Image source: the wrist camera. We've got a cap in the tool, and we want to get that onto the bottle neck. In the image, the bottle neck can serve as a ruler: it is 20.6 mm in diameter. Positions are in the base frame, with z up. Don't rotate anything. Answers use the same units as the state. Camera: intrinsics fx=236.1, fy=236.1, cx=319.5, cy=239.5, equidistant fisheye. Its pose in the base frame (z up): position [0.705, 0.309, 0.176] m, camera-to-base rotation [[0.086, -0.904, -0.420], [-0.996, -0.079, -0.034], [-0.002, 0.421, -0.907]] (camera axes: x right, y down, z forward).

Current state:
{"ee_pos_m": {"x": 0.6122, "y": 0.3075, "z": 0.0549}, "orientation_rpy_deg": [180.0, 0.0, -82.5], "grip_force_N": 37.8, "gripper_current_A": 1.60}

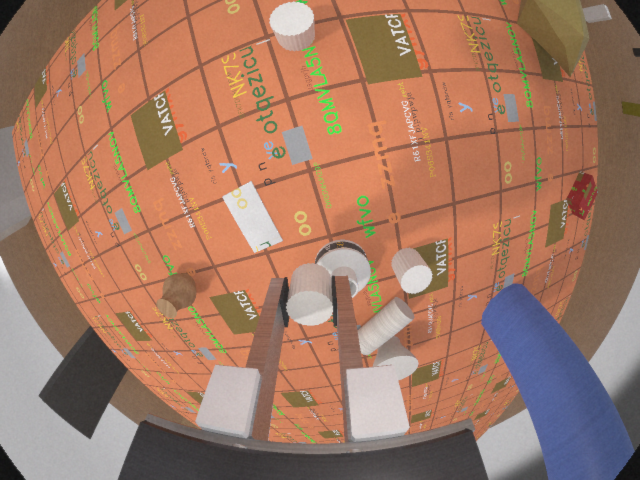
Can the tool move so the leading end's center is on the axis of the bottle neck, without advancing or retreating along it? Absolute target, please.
{"x": 0.6025, "y": 0.2823, "z": 0.0549}
